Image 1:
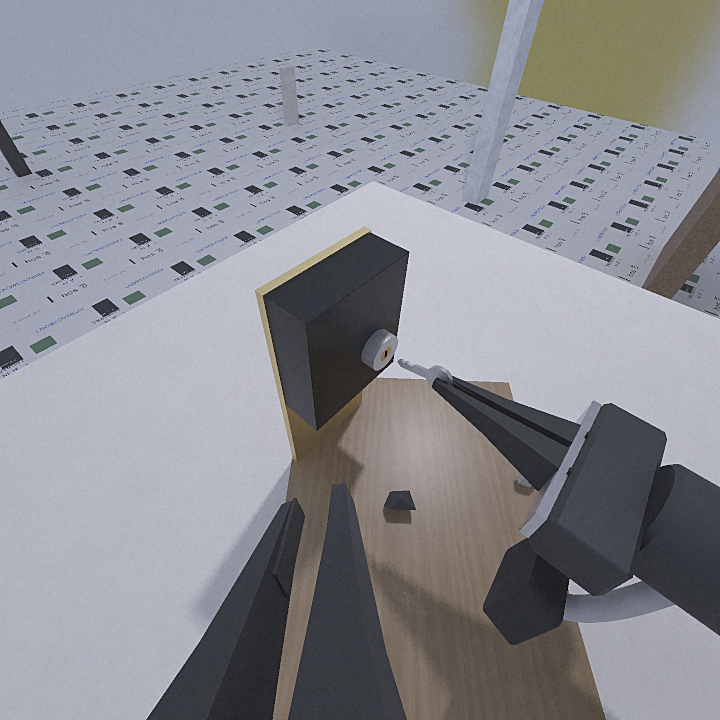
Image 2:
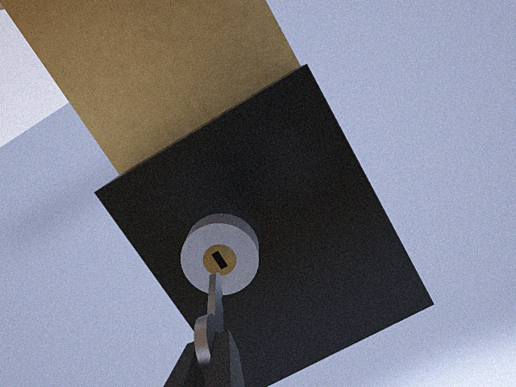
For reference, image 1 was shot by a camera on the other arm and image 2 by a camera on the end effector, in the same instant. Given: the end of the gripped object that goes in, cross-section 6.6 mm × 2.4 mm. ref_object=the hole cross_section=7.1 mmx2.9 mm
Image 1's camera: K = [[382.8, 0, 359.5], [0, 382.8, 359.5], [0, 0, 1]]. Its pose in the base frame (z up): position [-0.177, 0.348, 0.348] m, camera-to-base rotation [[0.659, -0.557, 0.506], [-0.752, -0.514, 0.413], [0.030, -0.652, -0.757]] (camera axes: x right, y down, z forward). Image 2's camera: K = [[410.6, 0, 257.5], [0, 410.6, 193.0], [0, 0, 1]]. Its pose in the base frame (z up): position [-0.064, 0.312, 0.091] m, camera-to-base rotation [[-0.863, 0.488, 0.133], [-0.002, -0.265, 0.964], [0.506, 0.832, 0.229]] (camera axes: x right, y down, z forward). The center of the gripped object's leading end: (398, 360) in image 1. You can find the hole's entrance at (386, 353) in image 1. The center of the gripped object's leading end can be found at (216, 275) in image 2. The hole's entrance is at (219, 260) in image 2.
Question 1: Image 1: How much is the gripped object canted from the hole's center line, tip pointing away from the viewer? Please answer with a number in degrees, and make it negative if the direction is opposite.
8

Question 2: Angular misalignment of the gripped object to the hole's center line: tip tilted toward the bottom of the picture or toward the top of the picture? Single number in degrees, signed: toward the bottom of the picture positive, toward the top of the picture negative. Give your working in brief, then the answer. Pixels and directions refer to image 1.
Tip at (398, 360)
30 mm back along its center line: (434, 377)
If it were straight, that would be at (433, 383)
The difference has a component of 6.0 px toward the top of the picture
At about 1.47 px/mm, that's 6.0 / 1.47 = 4.1 mm
Its tail end leans asin(4.1 / 30) = 8° that way, so its tip points toward the bottom of the picture
Final answer: 8
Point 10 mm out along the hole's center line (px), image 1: (396, 360)
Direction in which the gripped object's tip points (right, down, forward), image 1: [-0.76, -0.36, 0.53]
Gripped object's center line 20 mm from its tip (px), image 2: (215, 316)
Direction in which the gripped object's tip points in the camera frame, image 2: [-0.07, -0.43, 0.90]
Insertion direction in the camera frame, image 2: [0.00, -0.26, 0.96]
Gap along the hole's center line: 11.4 mm
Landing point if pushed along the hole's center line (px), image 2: (219, 261)
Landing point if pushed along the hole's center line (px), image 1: (386, 352)
